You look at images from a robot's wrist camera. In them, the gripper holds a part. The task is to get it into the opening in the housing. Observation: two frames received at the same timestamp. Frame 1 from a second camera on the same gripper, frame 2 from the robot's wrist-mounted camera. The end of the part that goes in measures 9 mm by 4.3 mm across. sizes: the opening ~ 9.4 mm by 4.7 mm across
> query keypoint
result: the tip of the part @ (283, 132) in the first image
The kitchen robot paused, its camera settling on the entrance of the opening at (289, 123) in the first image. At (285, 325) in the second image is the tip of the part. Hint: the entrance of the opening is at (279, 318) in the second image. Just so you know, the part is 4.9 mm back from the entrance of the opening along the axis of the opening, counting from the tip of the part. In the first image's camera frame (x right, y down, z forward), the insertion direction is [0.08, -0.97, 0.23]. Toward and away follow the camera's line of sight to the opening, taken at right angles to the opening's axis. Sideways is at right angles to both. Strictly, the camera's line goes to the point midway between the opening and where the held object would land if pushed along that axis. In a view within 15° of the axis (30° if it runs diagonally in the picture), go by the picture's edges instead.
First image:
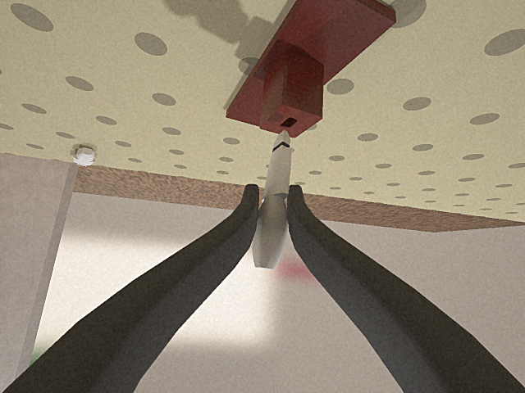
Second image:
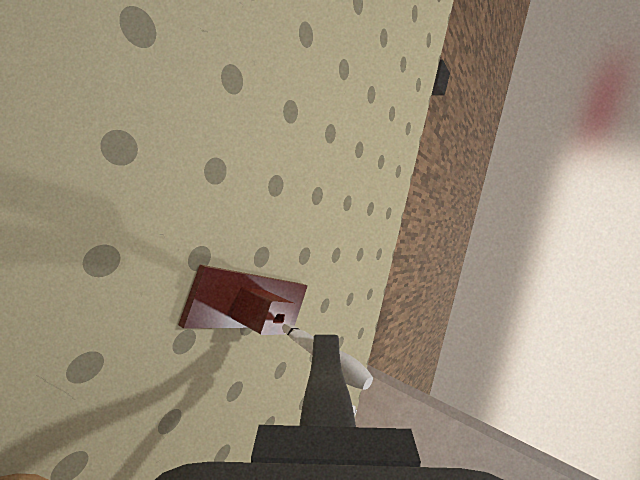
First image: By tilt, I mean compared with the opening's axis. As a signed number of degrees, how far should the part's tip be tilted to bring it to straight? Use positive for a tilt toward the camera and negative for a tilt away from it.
+6°
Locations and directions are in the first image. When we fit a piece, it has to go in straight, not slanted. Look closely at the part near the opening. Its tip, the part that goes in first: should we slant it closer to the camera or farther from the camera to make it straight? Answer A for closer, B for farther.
A
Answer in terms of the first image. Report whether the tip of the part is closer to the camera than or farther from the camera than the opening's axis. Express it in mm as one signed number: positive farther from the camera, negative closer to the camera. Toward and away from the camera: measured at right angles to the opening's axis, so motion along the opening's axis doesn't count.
-0.8
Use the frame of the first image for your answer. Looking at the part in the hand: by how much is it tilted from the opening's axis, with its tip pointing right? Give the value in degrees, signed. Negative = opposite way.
4
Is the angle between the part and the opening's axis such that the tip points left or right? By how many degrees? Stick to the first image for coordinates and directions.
4° right
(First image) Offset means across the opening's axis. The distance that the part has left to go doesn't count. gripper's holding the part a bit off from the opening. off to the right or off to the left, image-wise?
to the left
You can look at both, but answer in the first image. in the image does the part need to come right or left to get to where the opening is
right
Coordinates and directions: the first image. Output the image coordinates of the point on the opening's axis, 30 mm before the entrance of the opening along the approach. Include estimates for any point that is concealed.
(285, 190)
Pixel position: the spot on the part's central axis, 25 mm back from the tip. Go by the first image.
(276, 187)
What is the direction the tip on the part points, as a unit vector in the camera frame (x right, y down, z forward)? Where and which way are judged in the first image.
[0.14, -0.94, 0.32]
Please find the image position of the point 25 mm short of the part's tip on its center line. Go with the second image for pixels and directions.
(317, 348)
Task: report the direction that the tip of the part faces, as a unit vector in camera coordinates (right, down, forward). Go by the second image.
[-0.75, -0.30, 0.59]
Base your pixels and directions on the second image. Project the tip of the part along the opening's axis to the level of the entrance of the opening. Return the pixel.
(278, 322)
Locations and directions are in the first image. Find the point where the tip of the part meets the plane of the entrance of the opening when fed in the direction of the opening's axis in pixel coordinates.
(284, 122)
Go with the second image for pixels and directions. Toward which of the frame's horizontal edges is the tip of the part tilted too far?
Toward the top edge
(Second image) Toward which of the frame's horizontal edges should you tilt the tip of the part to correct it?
Toward the bottom edge
